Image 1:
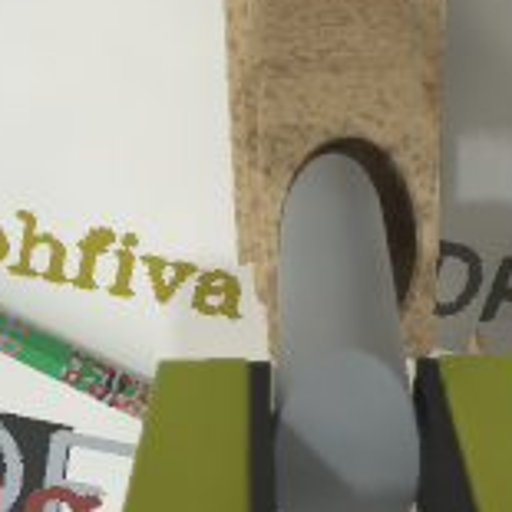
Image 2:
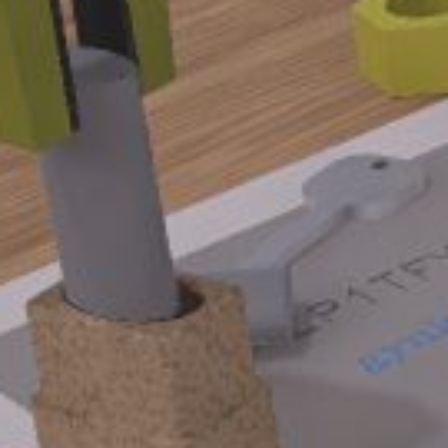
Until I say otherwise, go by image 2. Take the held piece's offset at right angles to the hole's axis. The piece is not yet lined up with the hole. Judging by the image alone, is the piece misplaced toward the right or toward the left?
Toward the left

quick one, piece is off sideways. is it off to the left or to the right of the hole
to the left

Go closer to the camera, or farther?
Farther.

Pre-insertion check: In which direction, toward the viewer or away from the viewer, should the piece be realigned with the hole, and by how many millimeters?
Away from the viewer, 1.4 mm

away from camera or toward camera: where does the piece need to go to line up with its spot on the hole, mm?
away from camera, 1.4 mm

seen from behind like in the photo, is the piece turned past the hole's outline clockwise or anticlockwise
clockwise

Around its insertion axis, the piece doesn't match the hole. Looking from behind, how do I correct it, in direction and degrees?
Counter-clockwise by 2°

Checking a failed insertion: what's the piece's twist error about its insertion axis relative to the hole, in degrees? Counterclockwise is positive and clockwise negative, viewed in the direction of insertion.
-2°
